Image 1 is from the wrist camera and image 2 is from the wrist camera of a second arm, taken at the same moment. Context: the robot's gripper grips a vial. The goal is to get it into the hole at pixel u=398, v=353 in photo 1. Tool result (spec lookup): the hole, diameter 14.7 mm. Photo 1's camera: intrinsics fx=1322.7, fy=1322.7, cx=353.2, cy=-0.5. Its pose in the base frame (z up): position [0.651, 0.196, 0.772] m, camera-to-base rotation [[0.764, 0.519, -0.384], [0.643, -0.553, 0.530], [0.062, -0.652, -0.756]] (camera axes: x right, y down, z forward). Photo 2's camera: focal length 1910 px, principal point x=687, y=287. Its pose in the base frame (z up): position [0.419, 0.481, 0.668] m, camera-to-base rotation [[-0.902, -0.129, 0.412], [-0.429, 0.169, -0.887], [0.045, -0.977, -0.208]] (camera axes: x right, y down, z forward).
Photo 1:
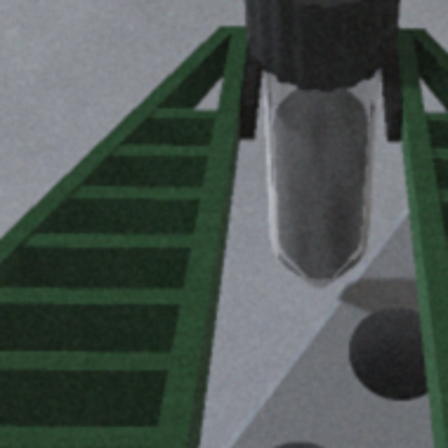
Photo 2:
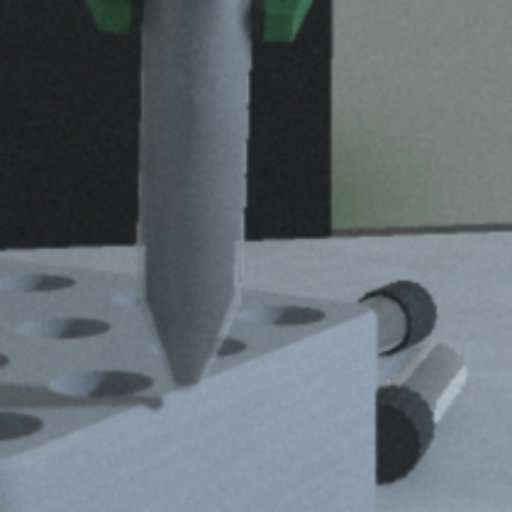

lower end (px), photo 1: x=319, y=278
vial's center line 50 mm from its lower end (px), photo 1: x=321, y=75
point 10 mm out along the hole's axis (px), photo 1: x=404, y=321
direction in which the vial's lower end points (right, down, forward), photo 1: [-0.03, 0.65, 0.76]
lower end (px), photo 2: x=186, y=389
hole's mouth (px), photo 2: x=101, y=383
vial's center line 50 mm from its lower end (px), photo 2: x=196, y=33
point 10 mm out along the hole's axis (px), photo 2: x=100, y=316
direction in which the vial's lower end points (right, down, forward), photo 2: [-0.08, 0.98, 0.20]
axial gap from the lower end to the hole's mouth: 2 mm
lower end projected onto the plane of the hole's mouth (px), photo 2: x=186, y=401
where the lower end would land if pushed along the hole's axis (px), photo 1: x=318, y=284
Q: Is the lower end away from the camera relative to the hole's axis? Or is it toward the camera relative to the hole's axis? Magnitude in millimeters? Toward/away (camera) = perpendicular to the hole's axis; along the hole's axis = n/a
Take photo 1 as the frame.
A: away, 9 mm
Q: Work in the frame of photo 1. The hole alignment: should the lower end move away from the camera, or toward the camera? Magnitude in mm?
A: toward, 9 mm
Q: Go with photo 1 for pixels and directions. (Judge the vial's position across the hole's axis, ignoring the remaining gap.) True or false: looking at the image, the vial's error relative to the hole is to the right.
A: False
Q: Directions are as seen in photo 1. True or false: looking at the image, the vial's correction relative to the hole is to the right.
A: True
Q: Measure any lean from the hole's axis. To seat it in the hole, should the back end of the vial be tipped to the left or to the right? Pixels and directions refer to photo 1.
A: right
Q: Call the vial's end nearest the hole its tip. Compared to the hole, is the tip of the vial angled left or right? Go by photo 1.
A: Right.
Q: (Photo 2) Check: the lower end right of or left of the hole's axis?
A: right
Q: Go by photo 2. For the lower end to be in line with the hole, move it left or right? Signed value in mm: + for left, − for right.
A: 12
